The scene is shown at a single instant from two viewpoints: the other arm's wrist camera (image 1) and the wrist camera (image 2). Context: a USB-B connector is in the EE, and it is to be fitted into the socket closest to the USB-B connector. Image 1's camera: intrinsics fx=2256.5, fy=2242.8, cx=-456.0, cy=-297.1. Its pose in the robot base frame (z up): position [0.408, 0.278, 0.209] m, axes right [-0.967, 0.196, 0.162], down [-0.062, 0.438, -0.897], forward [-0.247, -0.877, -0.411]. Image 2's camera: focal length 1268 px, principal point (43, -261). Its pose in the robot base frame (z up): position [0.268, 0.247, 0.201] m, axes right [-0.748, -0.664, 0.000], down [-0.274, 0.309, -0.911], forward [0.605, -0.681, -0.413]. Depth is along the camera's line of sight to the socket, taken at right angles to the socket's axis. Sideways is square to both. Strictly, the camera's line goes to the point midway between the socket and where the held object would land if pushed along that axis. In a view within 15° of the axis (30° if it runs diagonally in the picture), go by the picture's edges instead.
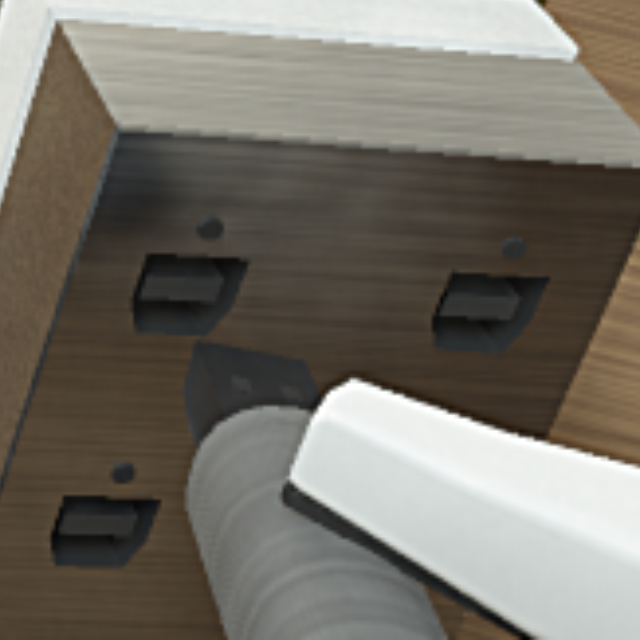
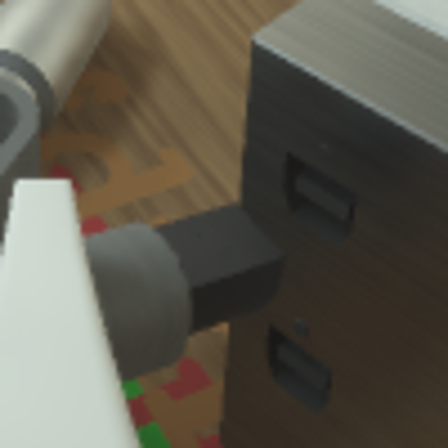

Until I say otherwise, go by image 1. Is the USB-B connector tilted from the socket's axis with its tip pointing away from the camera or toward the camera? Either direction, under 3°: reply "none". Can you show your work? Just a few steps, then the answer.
If it were straight, the USB-B connector would be seen about 48° from end-on
It's seen about 32° from end-on
Its back end leans 48 - 32 = 16° toward the camera, so its tip points away from the camera
Answer: Away

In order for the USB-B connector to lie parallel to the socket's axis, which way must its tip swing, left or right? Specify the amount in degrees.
4° left
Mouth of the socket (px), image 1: (185, 295)
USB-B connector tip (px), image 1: (237, 391)
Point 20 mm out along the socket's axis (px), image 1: (289, 485)
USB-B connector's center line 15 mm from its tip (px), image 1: (283, 509)
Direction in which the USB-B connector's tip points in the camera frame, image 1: [0.09, -0.23, 0.97]
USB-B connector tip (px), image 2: (254, 258)
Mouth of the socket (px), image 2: (317, 202)
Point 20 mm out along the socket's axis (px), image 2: (190, 311)
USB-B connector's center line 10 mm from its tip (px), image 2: (172, 285)
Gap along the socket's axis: 10.5 mm
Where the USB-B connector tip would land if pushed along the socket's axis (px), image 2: (318, 203)
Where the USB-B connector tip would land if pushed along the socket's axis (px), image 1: (185, 297)
